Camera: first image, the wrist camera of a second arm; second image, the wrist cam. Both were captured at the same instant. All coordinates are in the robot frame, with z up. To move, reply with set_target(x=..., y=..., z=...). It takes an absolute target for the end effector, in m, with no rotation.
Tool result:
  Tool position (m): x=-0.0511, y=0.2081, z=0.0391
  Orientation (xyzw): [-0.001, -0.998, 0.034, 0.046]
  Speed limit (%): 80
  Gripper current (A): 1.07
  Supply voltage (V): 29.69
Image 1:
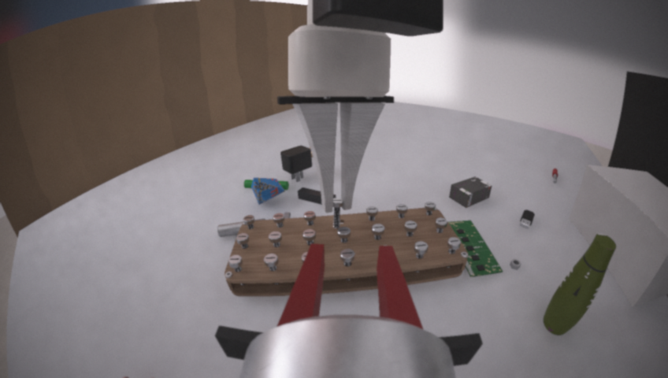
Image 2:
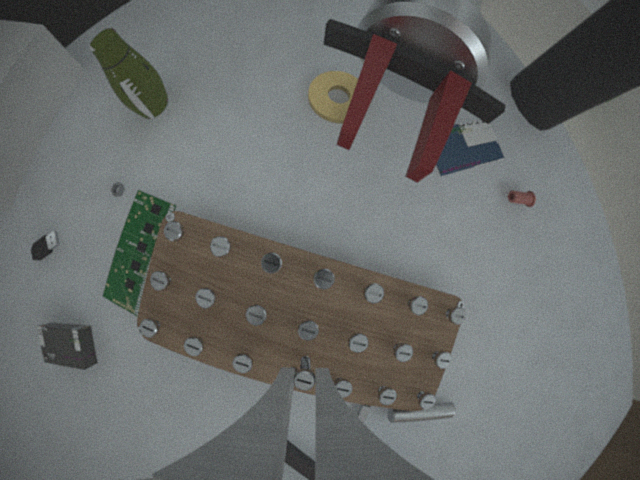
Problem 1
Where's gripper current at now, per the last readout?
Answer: 1.07 A
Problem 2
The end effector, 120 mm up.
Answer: set_target(x=-0.0511, y=0.2081, z=0.1591)
